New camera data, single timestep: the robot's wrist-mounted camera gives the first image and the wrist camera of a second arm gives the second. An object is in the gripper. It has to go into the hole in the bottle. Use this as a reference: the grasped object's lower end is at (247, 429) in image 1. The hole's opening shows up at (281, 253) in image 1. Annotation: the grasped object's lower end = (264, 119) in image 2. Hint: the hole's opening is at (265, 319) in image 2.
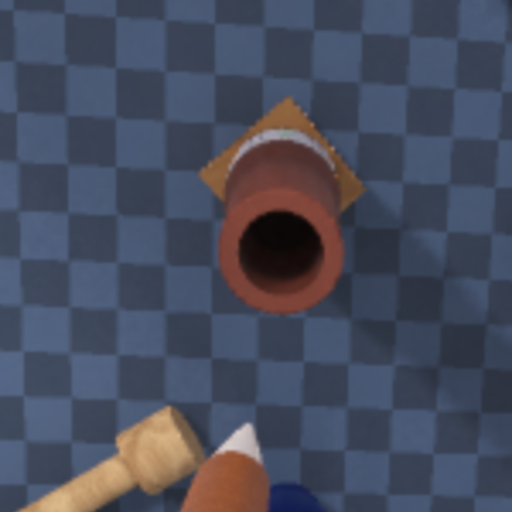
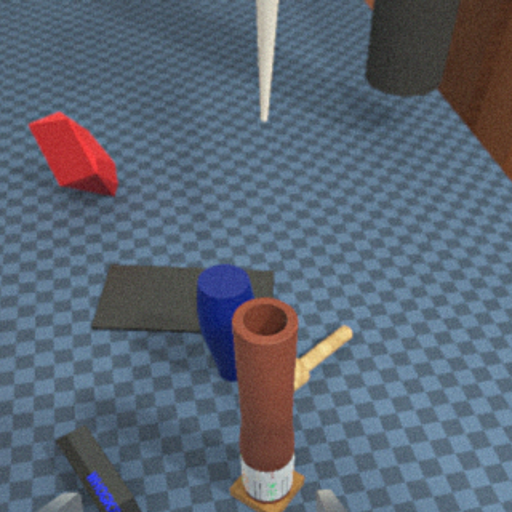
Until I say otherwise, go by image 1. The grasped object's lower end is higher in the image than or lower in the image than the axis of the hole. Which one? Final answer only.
Lower
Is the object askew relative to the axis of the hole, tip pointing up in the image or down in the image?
Down
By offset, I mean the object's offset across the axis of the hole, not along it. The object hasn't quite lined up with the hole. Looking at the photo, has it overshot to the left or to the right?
It has overshot to the left.
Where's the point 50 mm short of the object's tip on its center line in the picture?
(231, 490)
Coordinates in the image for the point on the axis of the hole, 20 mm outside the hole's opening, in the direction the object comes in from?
(280, 273)
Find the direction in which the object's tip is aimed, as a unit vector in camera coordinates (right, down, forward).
[-0.11, -0.18, 0.98]
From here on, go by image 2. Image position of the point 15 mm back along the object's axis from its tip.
(265, 45)
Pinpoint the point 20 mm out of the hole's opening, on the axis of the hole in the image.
(264, 262)
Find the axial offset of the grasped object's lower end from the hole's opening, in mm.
46.9 mm
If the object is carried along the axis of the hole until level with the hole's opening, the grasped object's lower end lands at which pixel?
(265, 281)
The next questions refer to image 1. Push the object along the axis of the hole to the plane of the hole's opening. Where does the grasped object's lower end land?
(254, 355)
